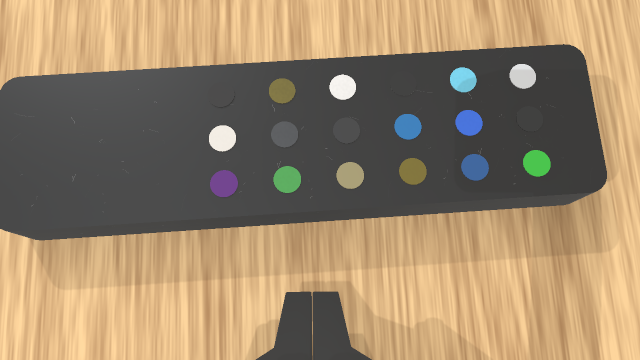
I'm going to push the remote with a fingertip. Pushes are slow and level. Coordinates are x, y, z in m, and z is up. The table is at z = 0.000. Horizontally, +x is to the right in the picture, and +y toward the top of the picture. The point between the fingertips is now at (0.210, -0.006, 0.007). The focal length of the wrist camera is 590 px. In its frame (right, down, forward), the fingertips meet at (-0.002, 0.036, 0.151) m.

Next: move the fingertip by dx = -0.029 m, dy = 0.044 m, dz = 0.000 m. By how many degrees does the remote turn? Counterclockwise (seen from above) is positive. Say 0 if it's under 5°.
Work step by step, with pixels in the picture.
The push goes from (312, 319) to (206, 152).
In the picture, it goes mostly up.
The center of mass is at (300, 143).
The push's line passes left of the center of mass.
Pushing up, left of the center of mass, turns it clockwise.
Answer: -19

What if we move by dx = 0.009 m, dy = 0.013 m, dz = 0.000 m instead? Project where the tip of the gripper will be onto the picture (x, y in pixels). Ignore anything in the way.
(348, 269)
